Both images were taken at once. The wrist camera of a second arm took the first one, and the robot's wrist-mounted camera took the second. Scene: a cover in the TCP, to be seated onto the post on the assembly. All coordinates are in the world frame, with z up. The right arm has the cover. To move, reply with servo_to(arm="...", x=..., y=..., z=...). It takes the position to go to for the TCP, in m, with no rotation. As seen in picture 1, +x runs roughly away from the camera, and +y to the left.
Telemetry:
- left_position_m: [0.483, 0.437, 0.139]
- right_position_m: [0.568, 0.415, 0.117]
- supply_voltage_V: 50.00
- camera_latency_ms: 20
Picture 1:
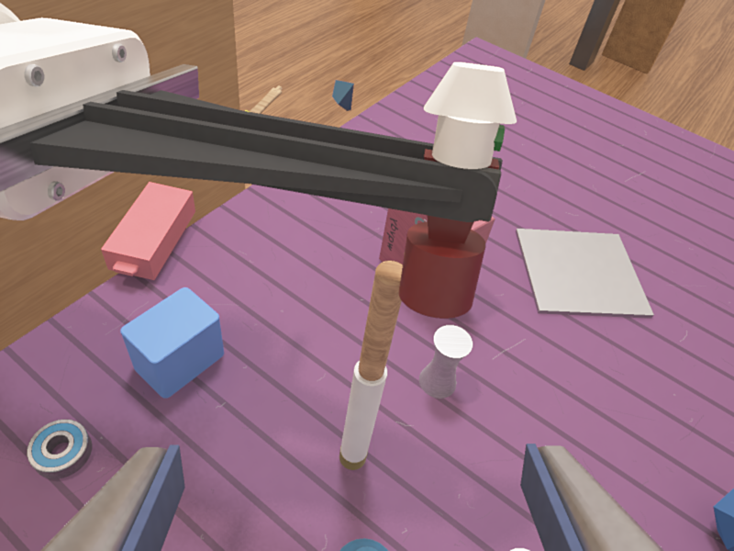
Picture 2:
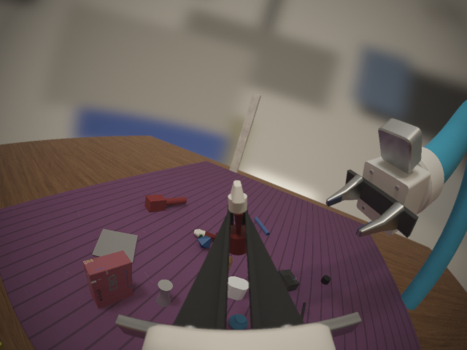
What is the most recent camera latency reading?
20 ms
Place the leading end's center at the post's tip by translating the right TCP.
servo_to(arm="right", x=0.577, y=0.428, z=0.114)
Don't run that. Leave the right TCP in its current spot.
servo_to(arm="right", x=0.568, y=0.415, z=0.117)
